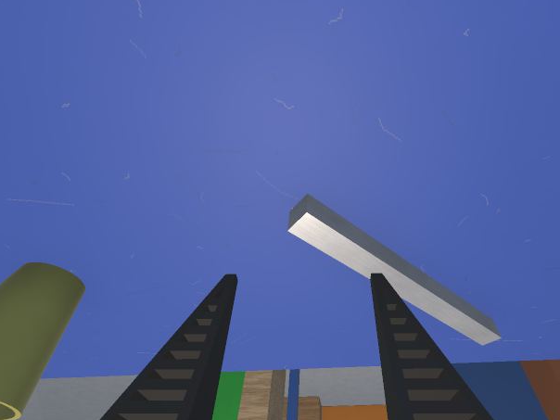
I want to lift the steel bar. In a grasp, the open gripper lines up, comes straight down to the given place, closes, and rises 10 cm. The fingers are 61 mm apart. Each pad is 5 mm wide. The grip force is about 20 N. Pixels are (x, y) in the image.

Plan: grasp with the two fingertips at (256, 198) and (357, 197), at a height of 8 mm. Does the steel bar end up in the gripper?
No.
